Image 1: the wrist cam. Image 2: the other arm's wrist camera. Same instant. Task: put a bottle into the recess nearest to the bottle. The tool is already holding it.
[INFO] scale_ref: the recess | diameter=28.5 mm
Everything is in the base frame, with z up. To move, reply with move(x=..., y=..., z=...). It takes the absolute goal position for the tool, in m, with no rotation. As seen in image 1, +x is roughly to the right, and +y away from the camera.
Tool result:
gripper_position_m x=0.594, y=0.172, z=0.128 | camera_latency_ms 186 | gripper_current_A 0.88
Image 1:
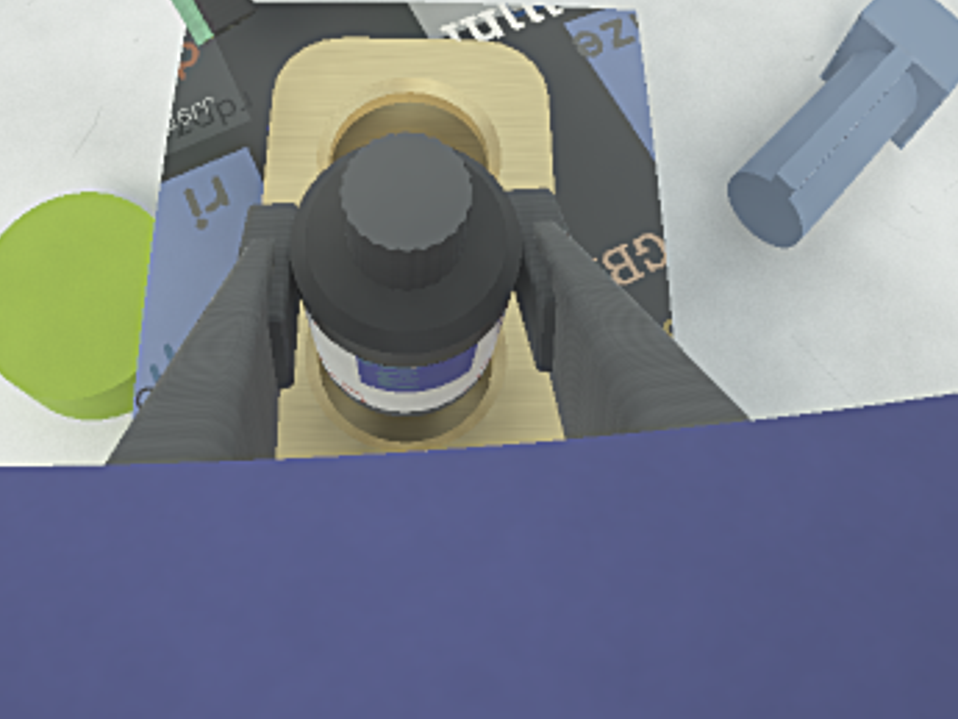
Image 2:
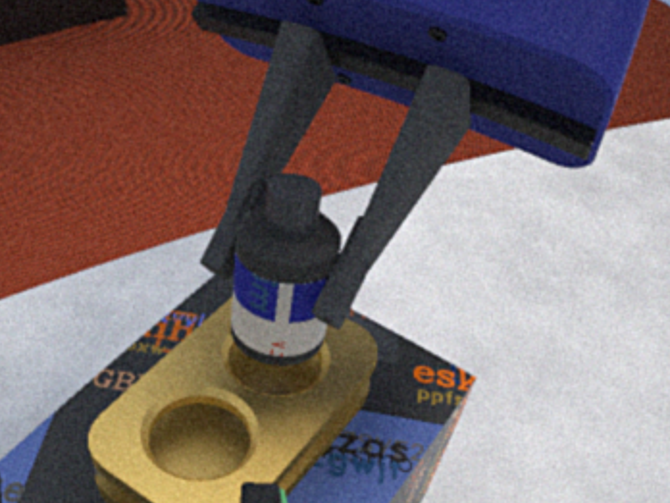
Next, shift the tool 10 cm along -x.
move(x=0.494, y=0.172, z=0.128)

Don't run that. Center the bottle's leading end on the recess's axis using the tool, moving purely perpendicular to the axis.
move(x=0.594, y=0.171, z=0.128)
